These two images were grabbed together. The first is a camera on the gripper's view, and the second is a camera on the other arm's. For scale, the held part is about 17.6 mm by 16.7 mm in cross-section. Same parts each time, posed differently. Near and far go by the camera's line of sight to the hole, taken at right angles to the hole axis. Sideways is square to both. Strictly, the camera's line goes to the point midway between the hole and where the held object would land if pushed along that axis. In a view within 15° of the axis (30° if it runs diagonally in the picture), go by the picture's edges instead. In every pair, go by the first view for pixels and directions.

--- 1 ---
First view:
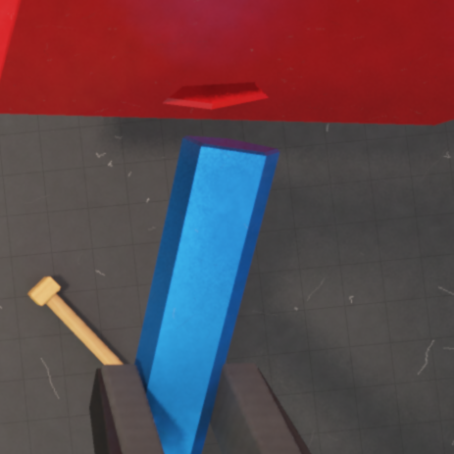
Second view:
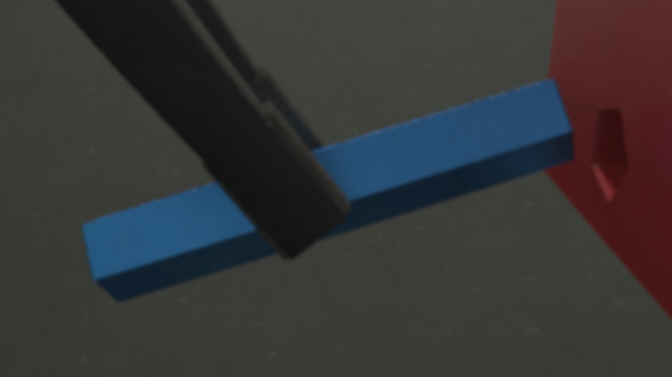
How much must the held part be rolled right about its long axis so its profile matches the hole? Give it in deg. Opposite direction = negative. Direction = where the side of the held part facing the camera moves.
0

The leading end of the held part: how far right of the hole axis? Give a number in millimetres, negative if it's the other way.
3

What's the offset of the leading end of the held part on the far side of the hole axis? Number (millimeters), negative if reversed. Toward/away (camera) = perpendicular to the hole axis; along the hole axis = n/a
-7

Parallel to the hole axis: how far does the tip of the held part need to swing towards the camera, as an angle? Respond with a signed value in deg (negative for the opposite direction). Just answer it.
-17

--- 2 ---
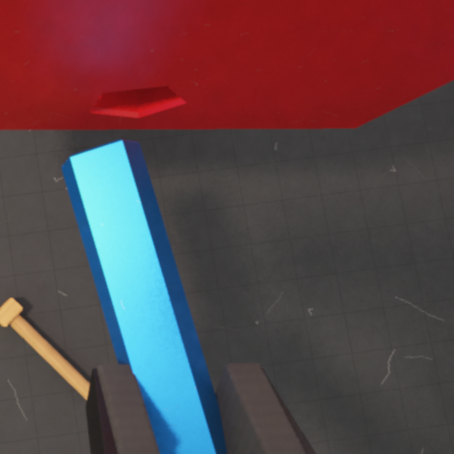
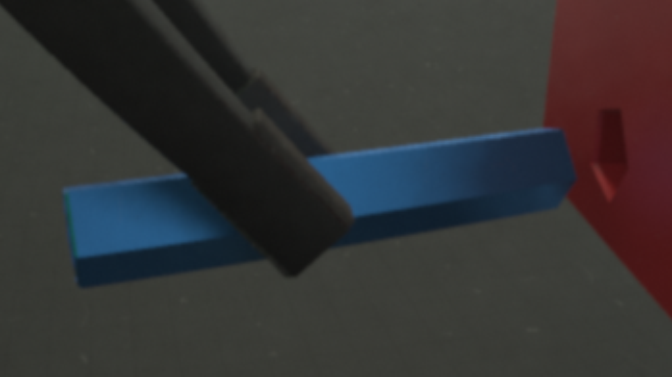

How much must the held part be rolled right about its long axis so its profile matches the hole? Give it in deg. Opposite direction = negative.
0

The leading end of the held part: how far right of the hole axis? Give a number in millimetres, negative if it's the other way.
-8

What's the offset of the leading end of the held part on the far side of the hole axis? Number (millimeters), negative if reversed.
3

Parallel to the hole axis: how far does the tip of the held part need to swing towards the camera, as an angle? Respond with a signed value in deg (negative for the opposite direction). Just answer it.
-6

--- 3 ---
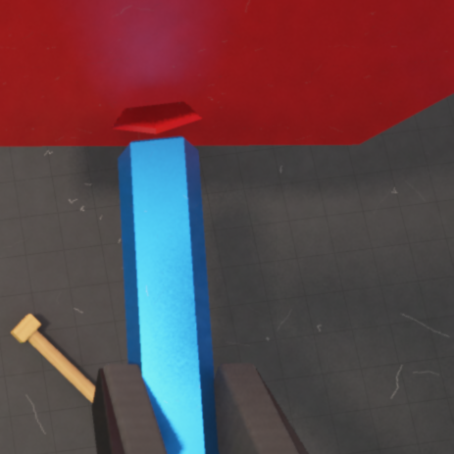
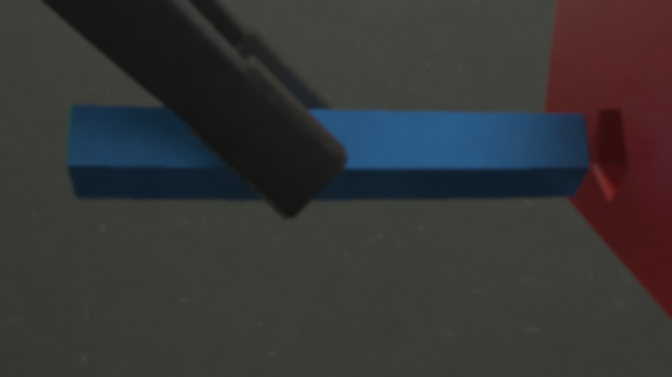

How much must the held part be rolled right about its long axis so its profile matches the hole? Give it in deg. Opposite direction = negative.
0

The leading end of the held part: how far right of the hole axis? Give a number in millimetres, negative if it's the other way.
0

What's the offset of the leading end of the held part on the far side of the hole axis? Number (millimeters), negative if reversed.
0

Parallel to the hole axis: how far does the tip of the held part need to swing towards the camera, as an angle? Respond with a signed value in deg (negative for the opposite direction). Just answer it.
0
